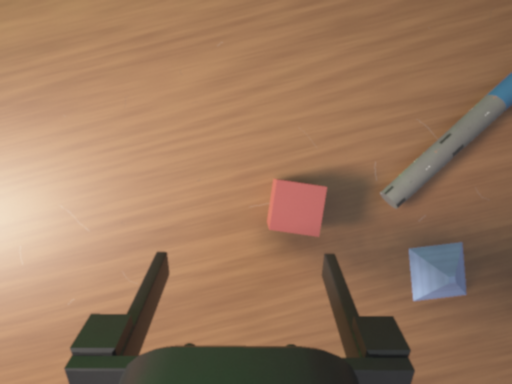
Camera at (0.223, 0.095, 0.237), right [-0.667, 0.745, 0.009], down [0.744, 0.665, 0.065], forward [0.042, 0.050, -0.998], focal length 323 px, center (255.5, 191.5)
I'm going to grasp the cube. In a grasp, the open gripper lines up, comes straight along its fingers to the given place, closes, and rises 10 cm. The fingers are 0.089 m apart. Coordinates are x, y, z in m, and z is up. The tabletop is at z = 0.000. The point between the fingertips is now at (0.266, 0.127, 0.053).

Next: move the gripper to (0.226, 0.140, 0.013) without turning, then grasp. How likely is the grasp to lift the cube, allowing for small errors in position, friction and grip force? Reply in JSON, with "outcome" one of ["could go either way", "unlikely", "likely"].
{"outcome": "likely"}

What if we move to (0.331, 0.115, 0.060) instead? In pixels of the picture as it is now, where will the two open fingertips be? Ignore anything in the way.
(73, 335) and (231, 337)

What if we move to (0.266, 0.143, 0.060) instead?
(187, 284) and (345, 285)

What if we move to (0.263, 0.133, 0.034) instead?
(186, 255) and (325, 256)

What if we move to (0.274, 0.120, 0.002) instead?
(172, 244) and (293, 245)
